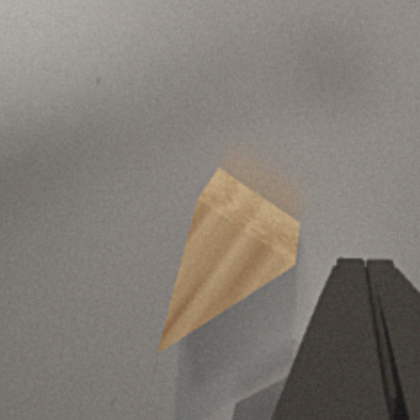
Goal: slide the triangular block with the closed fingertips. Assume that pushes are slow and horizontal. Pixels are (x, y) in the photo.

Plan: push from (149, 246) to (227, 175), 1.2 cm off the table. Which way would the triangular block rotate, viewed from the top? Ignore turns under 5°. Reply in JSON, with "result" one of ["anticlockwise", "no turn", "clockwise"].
{"result": "clockwise"}
